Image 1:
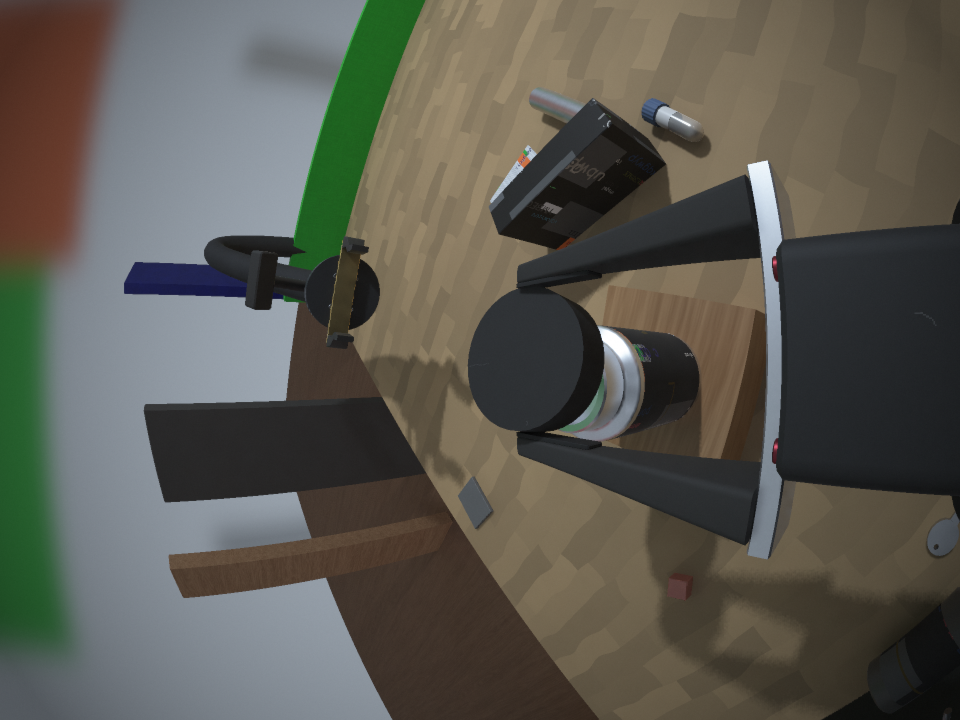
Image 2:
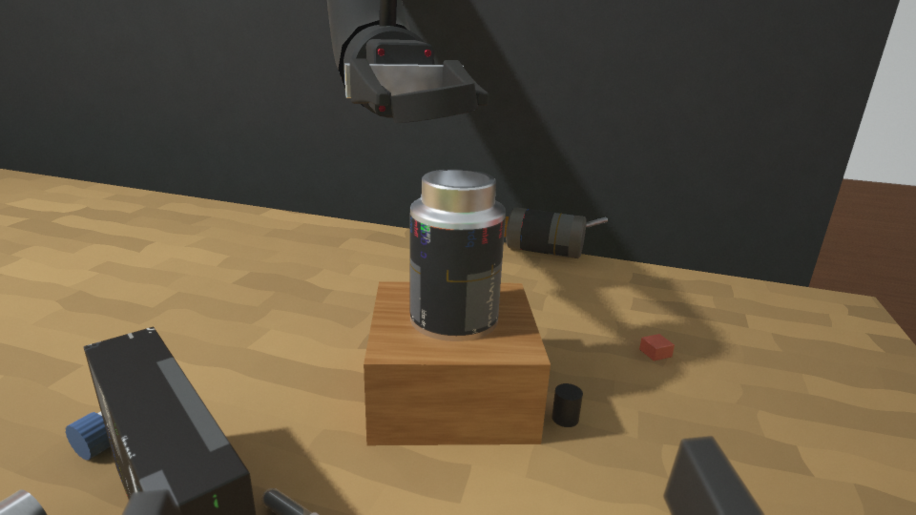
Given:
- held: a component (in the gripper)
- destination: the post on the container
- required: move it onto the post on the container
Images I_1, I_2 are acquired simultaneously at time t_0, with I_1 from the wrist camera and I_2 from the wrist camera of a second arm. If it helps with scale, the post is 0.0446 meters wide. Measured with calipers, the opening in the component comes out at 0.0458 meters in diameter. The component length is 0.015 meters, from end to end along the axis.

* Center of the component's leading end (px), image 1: (544, 363)
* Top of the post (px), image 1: (566, 385)
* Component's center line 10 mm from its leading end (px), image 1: (527, 359)
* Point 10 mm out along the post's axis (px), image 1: (552, 386)
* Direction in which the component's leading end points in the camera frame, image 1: [0.69, 0.16, 0.70]
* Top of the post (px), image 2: (459, 178)
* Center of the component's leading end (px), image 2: (436, 115)
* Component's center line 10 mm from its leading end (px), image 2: (433, 98)
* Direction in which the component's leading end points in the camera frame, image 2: [0.15, 0.94, 0.32]
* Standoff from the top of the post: 34 mm
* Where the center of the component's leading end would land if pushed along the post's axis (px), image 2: (435, 171)
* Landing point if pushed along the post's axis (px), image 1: (597, 363)
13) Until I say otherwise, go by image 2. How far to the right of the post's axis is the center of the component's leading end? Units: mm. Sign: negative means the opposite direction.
-15
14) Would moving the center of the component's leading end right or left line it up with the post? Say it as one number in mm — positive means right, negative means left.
15
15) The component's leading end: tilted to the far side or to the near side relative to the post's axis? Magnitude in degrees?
Near side, 5°
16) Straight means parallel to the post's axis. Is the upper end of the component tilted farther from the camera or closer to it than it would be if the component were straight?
farther
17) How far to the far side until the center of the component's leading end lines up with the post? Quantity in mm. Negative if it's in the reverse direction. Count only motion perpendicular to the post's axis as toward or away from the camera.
-14
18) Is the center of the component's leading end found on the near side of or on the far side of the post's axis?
Far side
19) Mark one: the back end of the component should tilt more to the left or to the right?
right
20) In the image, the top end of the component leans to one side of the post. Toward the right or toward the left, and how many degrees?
Toward the left, 11°
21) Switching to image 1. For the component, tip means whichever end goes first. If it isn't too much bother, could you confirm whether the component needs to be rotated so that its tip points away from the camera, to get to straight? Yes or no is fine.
No
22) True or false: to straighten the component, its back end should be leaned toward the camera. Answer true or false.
false
